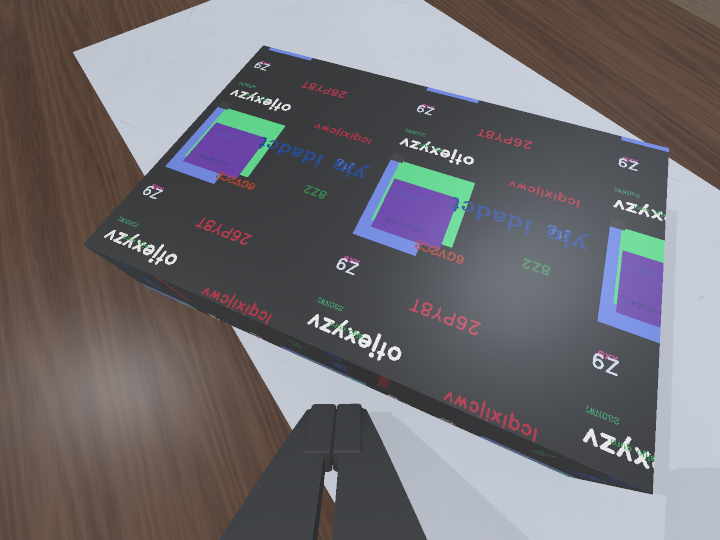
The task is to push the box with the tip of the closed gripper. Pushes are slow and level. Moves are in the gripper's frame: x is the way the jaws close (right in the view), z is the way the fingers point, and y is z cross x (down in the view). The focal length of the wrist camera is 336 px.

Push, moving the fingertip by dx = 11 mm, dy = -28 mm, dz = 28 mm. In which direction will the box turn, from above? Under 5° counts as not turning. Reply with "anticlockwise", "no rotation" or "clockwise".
no rotation

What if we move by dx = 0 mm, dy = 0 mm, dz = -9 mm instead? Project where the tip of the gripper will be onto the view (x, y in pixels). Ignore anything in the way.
(335, 433)

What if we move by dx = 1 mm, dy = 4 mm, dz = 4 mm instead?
(341, 412)

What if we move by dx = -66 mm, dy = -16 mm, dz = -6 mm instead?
(112, 387)
